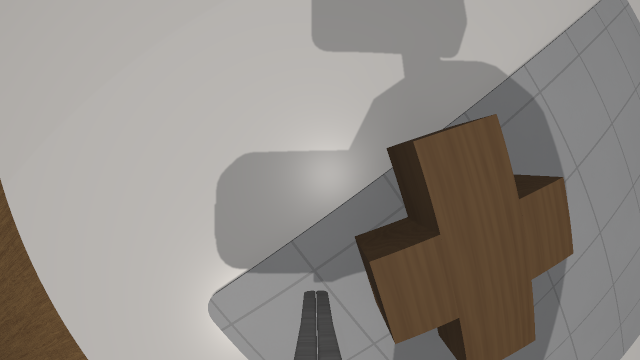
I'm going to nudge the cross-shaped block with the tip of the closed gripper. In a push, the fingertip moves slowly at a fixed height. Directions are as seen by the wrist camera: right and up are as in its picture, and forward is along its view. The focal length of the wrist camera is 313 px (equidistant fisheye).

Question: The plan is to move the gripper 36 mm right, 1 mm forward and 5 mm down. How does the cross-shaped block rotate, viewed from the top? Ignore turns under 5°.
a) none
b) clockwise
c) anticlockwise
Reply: c

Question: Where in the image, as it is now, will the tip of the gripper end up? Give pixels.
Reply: [419, 306]

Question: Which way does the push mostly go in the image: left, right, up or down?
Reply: right

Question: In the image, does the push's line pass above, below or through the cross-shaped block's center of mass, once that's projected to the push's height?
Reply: Below it

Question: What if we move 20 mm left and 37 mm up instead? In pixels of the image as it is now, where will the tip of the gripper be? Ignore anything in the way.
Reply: [252, 187]
